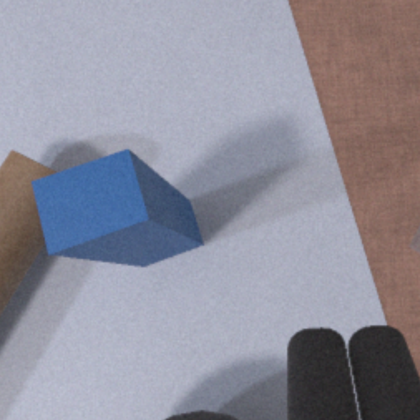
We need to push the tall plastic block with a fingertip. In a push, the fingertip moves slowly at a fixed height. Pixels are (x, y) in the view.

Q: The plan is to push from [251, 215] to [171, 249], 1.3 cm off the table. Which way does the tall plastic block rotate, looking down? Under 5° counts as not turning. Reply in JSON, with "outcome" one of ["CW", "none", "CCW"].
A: {"outcome": "CW"}
